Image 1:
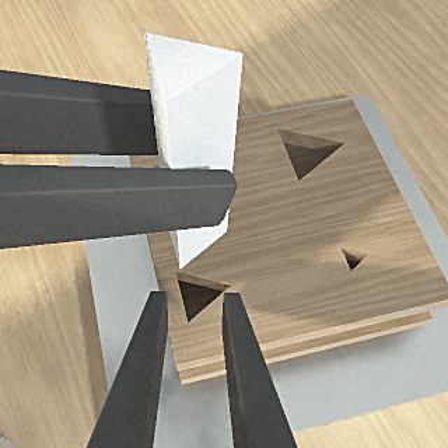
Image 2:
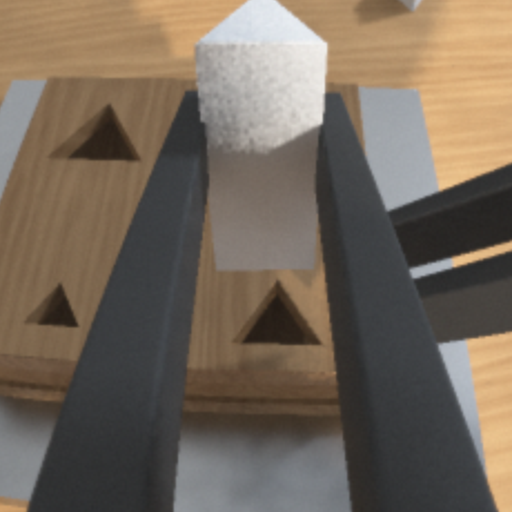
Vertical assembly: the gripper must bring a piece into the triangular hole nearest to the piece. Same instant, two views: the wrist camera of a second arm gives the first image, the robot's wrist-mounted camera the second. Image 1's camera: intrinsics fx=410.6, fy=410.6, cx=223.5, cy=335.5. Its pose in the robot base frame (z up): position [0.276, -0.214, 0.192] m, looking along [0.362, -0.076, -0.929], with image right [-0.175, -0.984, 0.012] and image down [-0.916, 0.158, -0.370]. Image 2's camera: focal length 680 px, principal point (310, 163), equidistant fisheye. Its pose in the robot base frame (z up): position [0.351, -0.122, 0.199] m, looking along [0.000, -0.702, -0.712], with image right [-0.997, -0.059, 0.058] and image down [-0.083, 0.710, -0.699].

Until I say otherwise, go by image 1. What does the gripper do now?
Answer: Tilt the piece's top 2° left, pivoting on its bottom. Shift the piece 0.7 mm right and 3.4 mm closer to the camera. Then push it straight in.
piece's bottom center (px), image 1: (190, 239)
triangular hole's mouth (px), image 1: (198, 292)
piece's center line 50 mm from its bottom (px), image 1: (186, 108)
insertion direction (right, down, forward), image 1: [-0.01, 0.37, 0.93]
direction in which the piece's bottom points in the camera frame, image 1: [-0.05, 0.40, 0.91]
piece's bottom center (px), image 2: (265, 249)
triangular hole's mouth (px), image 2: (276, 321)
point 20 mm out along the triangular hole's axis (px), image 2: (278, 280)
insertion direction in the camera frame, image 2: [-0.06, 0.70, 0.71]
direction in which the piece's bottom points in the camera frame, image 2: [-0.03, 0.73, 0.68]
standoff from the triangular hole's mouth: 33.0 mm
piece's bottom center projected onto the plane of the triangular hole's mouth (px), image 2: (264, 321)
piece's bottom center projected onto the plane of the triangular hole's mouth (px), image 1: (195, 285)
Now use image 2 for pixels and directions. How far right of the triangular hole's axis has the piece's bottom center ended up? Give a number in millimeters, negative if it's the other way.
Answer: -3.4
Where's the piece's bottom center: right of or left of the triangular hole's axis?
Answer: left
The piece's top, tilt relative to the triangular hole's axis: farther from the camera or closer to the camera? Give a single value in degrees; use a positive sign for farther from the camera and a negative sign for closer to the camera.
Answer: +3
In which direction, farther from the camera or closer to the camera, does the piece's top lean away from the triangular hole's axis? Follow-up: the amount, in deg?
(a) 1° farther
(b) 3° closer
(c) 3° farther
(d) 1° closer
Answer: c
